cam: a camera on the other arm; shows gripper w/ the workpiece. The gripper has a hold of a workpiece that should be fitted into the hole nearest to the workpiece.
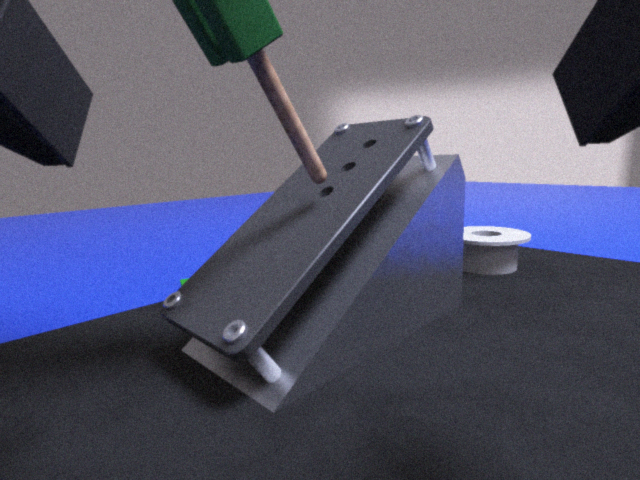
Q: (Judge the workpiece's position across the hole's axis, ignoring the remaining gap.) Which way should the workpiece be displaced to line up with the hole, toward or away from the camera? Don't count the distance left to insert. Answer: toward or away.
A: away
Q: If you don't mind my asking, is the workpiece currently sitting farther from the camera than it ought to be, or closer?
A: closer
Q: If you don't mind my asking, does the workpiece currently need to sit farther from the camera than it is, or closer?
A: farther
